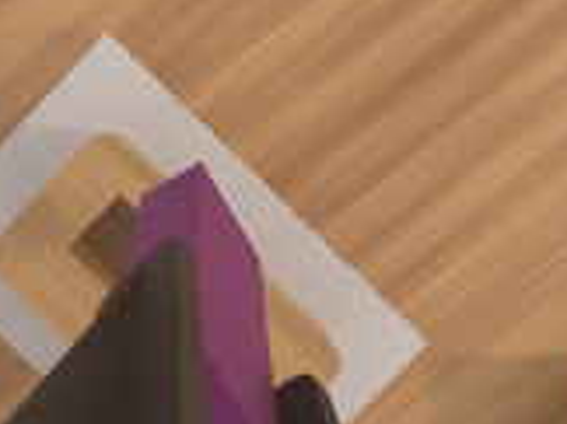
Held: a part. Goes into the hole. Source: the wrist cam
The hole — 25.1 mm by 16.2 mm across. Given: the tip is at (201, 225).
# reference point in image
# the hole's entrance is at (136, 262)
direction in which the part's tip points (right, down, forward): [0.00, -0.30, 0.95]
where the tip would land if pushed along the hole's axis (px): (201, 210)
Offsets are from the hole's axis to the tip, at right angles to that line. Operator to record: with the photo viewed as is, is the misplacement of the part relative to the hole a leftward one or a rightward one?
Rightward
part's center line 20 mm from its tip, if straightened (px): (200, 238)
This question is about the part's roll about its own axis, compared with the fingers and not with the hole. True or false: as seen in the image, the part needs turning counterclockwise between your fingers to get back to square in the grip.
True
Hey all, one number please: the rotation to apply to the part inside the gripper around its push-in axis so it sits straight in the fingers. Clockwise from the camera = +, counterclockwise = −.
-13°
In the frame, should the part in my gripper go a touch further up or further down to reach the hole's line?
down
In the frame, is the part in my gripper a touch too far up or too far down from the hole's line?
up
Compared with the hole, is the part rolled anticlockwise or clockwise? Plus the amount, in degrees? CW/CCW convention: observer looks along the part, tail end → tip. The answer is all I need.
16° clockwise
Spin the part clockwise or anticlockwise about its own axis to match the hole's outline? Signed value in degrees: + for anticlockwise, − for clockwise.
16
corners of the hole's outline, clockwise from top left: (119, 193), (205, 275), (153, 330), (66, 249)
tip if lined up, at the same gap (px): (127, 283)
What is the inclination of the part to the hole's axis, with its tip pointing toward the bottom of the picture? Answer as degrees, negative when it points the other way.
-10
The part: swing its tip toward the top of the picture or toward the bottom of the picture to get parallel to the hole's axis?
down
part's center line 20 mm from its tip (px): (200, 257)
